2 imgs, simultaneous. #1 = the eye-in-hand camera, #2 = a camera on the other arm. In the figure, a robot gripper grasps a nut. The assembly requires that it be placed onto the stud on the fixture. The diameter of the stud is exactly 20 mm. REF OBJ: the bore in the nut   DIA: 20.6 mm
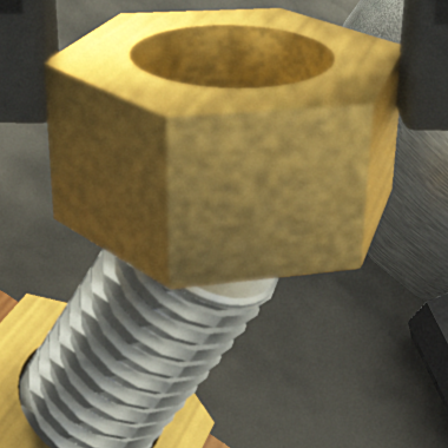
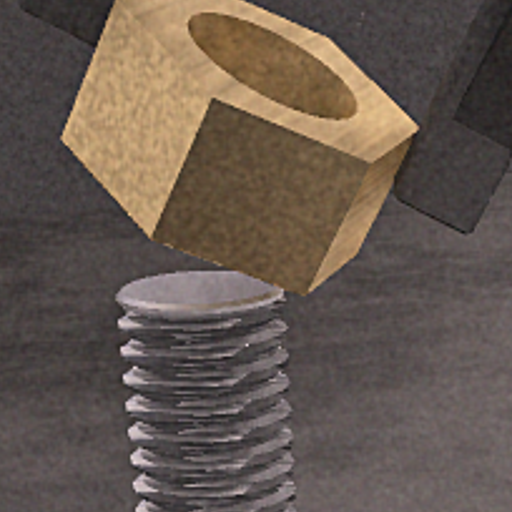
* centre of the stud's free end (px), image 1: (210,236)
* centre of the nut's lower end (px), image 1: (230,205)
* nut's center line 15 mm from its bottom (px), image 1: (232,72)
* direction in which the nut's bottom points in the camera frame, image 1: [-0.04, 0.91, 0.42]
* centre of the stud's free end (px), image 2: (200,286)
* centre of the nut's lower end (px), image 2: (212,200)
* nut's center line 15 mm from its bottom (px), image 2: (266,82)
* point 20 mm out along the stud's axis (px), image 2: (186,101)
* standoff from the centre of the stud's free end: 8.7 mm
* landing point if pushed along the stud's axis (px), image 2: (218,277)
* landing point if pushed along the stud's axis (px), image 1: (192,257)

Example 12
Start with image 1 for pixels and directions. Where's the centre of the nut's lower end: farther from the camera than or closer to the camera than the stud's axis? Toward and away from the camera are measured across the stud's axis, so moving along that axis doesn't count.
closer

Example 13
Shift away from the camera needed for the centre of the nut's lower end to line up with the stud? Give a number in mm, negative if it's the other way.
+5.1

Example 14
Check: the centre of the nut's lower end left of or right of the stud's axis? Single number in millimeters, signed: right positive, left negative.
-0.2

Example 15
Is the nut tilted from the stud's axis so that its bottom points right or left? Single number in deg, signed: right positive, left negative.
+31

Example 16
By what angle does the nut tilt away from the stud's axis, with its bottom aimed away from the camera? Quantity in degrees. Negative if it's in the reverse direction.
-3

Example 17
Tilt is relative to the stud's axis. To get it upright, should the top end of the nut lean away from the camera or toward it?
toward
